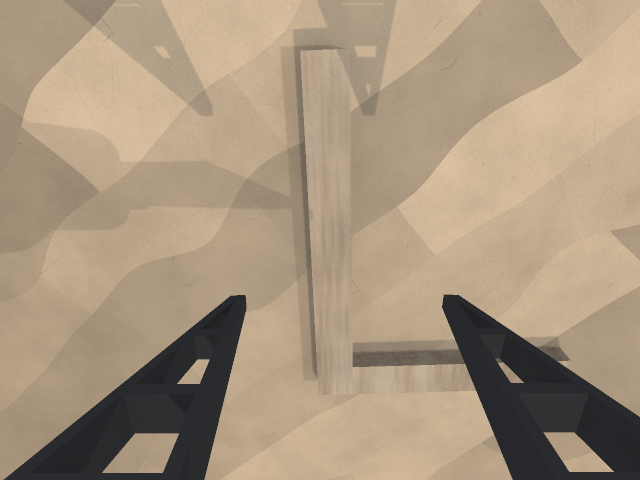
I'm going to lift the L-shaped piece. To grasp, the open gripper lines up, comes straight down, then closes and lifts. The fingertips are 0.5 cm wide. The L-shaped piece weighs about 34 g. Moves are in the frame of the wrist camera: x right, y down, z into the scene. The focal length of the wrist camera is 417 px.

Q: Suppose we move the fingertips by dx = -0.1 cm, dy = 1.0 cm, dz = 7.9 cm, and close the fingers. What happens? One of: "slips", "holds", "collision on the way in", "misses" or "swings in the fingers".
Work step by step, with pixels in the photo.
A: Open fingertips: (272, 298) and (395, 298)
Their height above the table: 0.3 cm
Way in: clear.
The fingers overlap it by 0.8 cm from their tips.
Width at the pads: 1.7 cm
Once gripped, the pads press on it head-on.
Weight: about 34 g
Center of mass: (385, 301), 2.6 cm horizontally from the middle of where it's gripped
The pads can hold that.
Answer: holds
